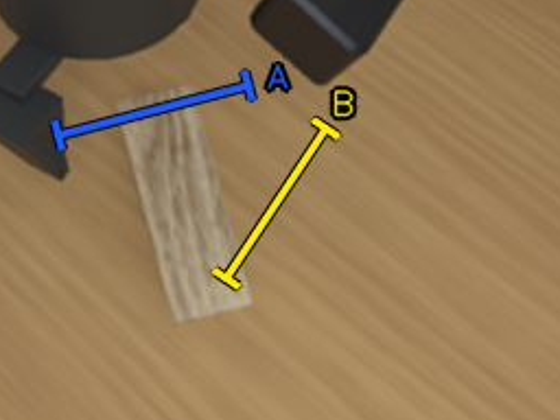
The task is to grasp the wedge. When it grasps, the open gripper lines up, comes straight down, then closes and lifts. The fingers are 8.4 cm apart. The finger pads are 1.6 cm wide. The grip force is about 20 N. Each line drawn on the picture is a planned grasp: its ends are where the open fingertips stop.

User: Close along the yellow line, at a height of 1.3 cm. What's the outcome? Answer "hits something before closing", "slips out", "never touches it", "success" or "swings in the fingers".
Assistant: never touches it
